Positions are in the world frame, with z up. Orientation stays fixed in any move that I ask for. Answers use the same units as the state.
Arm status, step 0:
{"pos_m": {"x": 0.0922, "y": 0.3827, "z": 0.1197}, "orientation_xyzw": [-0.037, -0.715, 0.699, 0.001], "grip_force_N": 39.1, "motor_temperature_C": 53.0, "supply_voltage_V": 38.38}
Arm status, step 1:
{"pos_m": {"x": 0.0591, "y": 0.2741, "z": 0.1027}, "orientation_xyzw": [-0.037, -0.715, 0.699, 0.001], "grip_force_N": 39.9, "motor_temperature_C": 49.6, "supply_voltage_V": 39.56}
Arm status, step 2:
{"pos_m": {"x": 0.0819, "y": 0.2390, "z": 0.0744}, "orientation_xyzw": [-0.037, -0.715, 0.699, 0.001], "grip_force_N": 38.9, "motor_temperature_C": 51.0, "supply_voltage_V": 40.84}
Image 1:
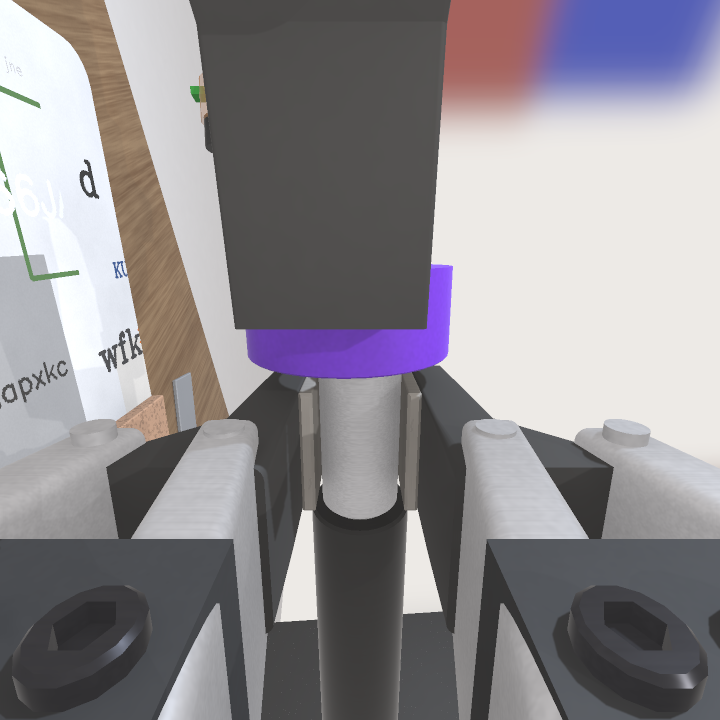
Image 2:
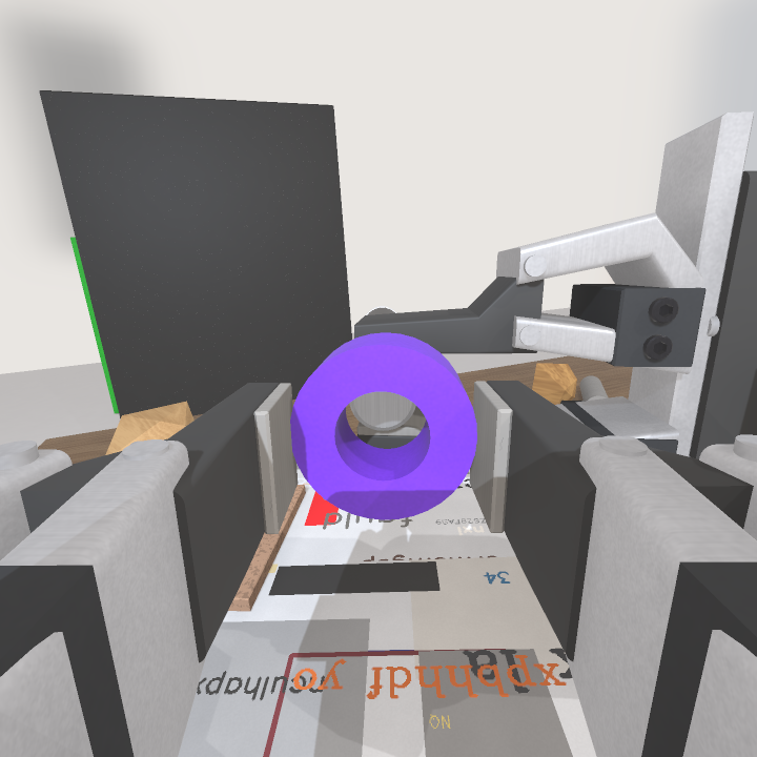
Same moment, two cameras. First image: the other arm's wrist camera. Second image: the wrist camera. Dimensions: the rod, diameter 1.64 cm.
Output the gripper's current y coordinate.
0.2390
